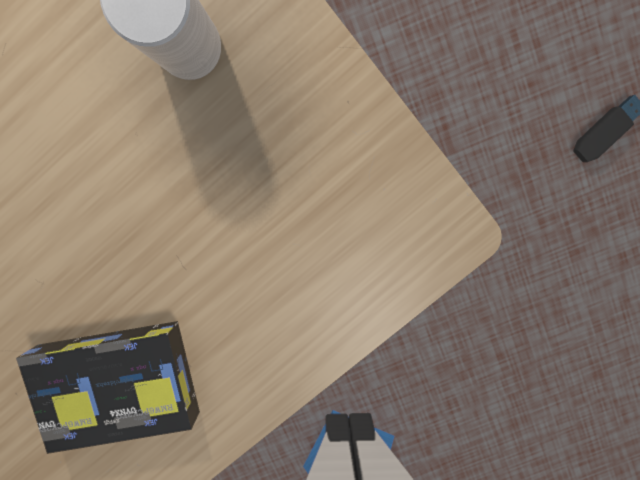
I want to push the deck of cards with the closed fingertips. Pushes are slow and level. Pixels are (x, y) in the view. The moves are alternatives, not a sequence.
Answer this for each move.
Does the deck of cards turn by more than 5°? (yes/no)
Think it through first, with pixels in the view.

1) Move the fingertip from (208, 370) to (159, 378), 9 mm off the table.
Center of mass: (113, 386)
The line of the push goes through the center of mass.
That leaves almost no lever to turn it.
Answer: no

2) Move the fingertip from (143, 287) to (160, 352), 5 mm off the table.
Center of mass: (113, 386)
Looking along the push, its line passes 34 mm left of the center of mass.
Pushing on the left turns it clockwise.
Answer: yes

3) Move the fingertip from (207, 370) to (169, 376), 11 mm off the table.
Center of mass: (113, 386)
Looking along the push, its line passes 1 mm right of the center of mass.
That leaves almost no lever to turn it.
Answer: no

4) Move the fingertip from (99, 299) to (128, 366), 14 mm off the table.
Center of mass: (113, 386)
Looking along the push, its line passes 18 mm left of the center of mass.
Pushing on the left turns it clockwise.
Answer: yes

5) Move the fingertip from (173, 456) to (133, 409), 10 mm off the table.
Center of mass: (113, 386)
Looking along the push, its line passes 1 mm right of the center of mass.
That leaves almost no lever to turn it.
Answer: no
